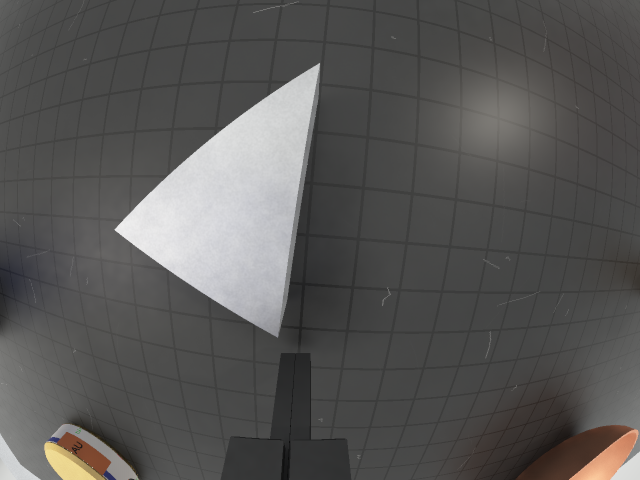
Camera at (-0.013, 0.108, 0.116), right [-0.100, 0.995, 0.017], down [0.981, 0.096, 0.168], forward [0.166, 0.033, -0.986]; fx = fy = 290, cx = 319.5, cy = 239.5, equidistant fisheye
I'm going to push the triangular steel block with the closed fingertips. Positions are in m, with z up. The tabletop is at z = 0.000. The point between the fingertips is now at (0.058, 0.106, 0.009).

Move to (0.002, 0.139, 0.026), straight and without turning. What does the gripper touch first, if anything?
Nothing

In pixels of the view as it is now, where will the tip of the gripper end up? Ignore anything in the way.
(406, 249)

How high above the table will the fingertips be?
0.026 m
